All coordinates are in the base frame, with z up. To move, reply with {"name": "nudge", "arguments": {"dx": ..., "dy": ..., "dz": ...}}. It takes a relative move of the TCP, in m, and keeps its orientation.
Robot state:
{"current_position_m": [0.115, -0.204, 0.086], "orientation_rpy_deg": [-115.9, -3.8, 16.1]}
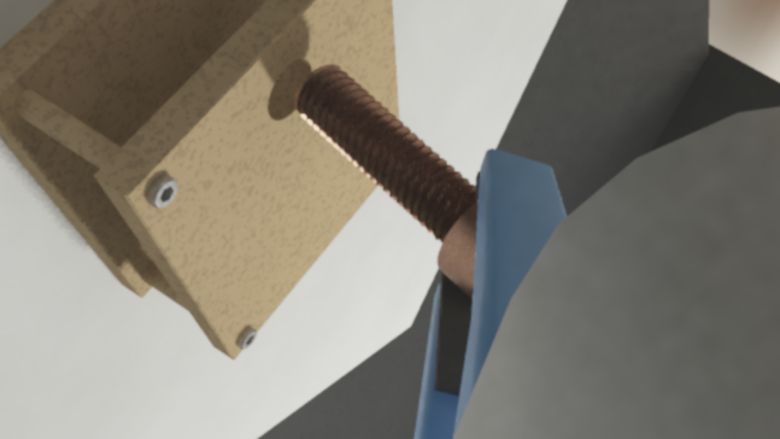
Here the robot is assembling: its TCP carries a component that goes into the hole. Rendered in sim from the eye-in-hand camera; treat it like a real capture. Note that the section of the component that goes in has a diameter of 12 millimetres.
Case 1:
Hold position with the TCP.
{"name": "nudge", "arguments": {"dx": 0.000, "dy": 0.000, "dz": 0.000}}
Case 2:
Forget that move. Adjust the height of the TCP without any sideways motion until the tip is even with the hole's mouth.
{"name": "nudge", "arguments": {"dx": 0.000, "dy": 0.000, "dz": -0.006}}
